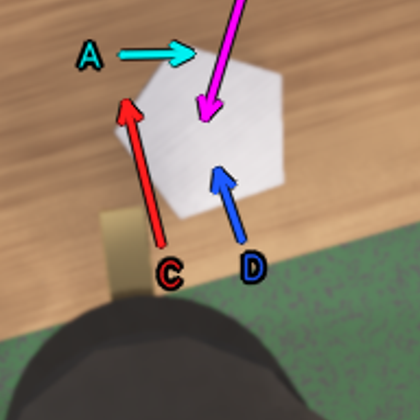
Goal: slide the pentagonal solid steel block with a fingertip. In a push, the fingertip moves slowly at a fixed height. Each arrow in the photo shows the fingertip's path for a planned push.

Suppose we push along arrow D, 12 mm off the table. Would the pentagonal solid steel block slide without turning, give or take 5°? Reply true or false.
true
